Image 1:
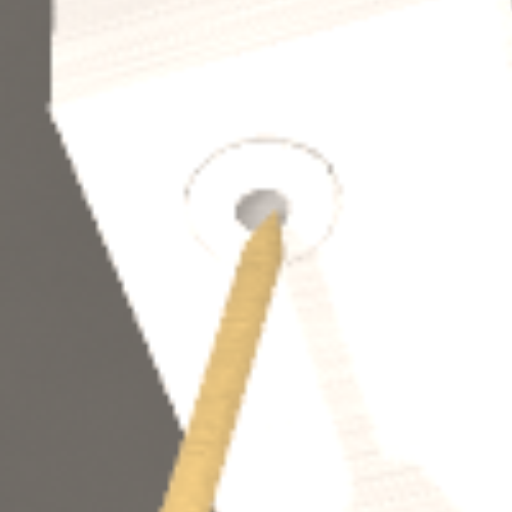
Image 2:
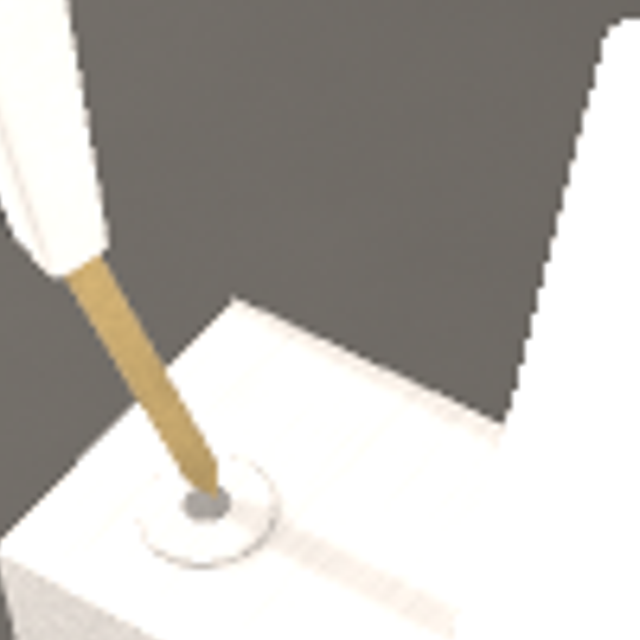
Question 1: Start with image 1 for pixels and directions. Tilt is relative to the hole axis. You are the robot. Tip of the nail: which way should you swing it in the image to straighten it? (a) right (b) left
b

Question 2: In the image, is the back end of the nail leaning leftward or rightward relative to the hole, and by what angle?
Leftward, 14°

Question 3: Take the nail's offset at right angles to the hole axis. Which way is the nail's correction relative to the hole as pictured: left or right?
Left

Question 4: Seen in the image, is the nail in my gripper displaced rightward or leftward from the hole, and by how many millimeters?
Rightward, 0.8 mm

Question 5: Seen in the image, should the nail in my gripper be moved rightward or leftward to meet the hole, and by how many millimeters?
Leftward, 0.8 mm
